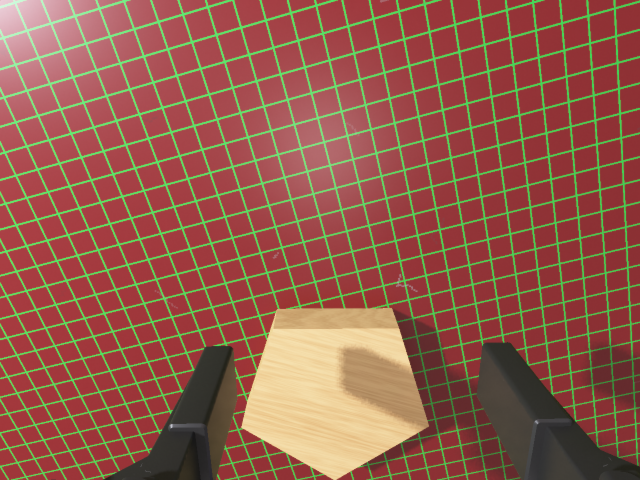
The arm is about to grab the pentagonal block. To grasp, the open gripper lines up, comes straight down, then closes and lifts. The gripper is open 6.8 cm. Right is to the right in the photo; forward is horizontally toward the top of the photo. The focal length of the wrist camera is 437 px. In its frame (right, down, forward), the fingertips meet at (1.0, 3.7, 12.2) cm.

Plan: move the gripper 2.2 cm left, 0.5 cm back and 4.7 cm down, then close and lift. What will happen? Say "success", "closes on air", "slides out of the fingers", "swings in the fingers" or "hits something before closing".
hits something before closing
